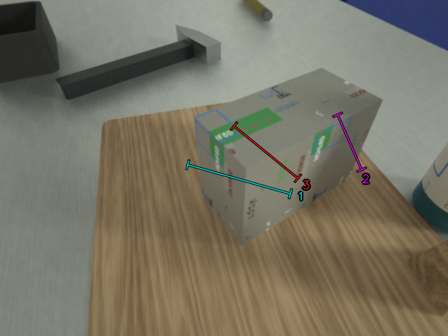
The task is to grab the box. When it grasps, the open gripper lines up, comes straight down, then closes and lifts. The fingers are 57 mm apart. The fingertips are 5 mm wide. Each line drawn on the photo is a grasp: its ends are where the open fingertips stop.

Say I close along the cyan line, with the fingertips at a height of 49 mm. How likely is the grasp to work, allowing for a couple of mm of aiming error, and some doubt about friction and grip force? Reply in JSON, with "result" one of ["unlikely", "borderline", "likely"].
{"result": "unlikely"}
